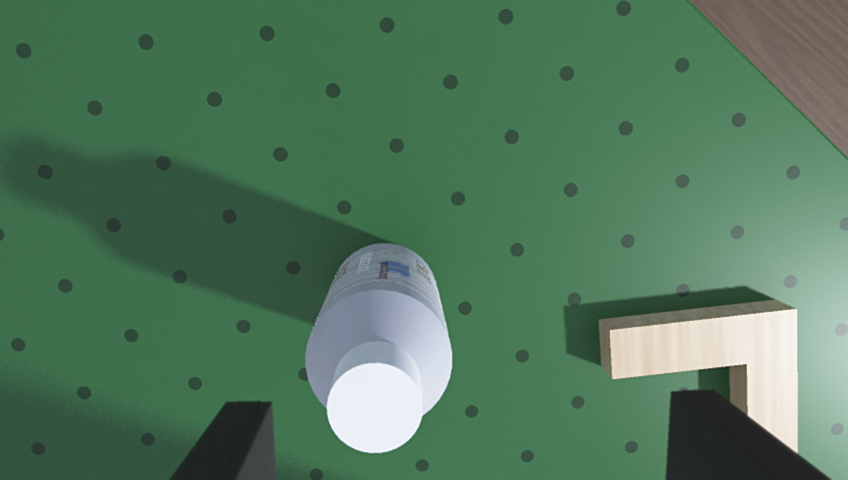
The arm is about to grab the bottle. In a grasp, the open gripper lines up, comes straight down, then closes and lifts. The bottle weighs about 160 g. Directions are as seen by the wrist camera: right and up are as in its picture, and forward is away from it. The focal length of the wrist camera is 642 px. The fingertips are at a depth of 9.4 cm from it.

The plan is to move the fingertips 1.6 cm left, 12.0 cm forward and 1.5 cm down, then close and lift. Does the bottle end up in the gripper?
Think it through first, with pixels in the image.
Open fingertips: (310, 382) and (482, 378)
Their height above the table: 10.5 cm
Way in: clear.
The fingers overlap it by 2.5 cm from their tips.
Width at the pads: 3.2 cm
Once gripped, the pads press on it about 20° from head-on.
Weight: about 160 g
Center of mass: (381, 329), 0.2 cm horizontally from the middle of where it's gripped
The pads can hold that.
Answer: Yes.
